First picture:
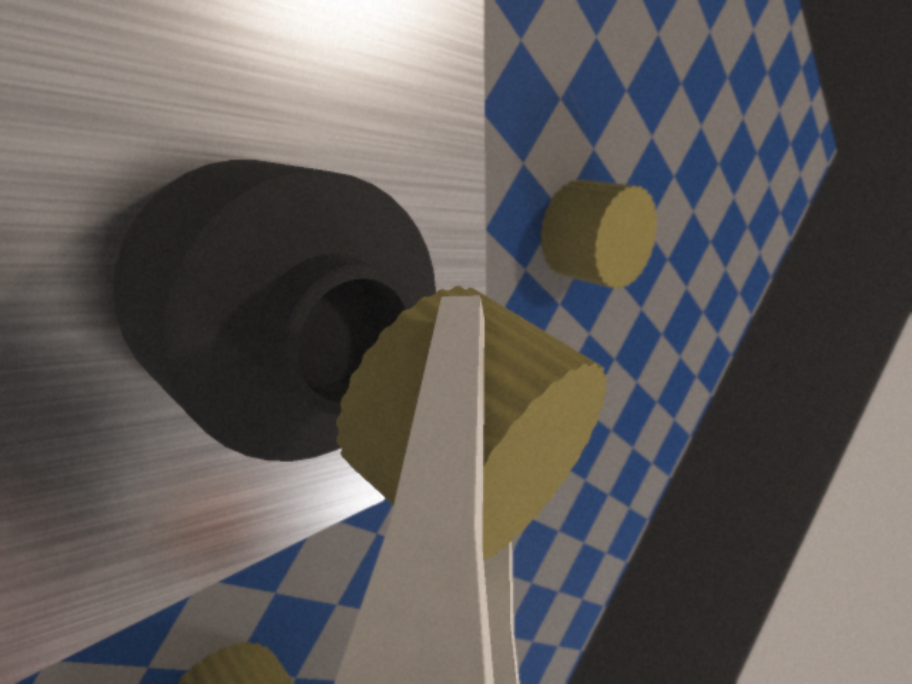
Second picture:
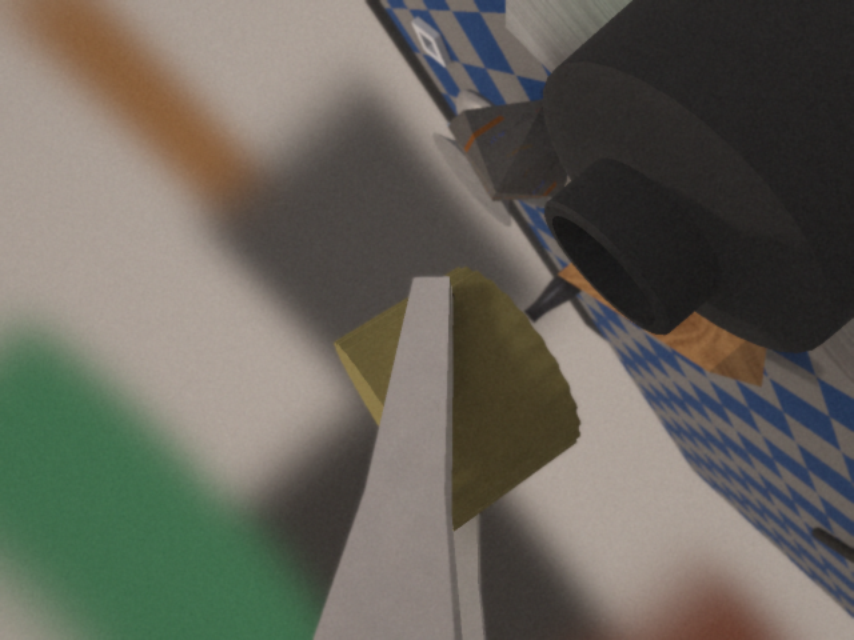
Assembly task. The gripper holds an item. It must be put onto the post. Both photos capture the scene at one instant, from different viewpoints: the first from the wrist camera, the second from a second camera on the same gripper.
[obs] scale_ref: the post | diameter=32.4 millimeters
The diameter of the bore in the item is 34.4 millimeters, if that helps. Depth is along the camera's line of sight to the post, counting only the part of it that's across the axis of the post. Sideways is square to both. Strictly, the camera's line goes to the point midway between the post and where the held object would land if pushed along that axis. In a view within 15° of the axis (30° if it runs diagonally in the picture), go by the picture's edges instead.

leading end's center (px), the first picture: [422, 382]
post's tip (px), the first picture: [357, 342]
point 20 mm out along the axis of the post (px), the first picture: [415, 371]
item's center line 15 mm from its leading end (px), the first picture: [484, 428]
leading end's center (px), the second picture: [509, 356]
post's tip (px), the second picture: [601, 271]
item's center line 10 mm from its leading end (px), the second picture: [465, 386]
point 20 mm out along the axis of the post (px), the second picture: [518, 342]
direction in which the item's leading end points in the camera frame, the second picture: [0.83, -0.51, 0.22]
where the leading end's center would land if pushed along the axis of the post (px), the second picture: [605, 274]
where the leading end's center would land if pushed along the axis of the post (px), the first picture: [353, 346]

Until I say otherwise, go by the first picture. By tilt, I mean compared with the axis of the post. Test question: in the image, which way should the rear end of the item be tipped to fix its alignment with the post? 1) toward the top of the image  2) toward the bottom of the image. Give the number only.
1

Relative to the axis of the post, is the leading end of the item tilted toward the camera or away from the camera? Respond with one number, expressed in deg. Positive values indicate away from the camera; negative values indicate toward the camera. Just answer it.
-16.0

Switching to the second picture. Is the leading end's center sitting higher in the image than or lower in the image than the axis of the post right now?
lower
